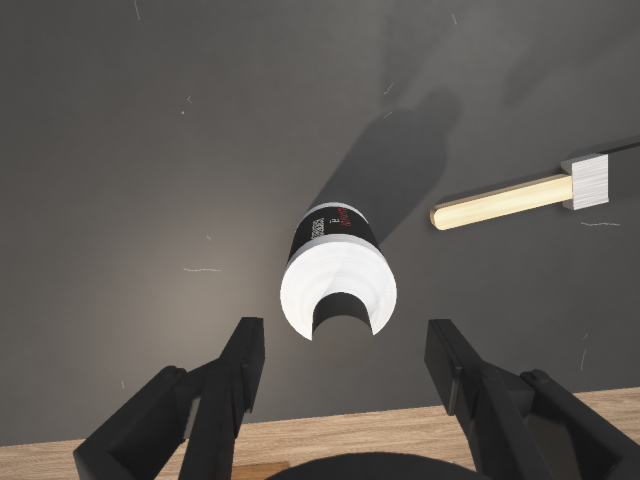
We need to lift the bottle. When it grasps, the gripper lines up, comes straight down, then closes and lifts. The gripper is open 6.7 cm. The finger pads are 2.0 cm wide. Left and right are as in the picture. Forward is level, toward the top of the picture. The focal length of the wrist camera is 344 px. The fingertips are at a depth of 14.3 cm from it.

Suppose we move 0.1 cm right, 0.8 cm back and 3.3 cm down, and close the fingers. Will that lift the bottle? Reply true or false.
true

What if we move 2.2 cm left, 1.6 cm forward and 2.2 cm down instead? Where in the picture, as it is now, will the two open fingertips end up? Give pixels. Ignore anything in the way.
(223, 281) and (368, 282)

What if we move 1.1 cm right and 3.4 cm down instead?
(297, 300) and (429, 301)

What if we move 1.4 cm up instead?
(258, 359) and (436, 361)
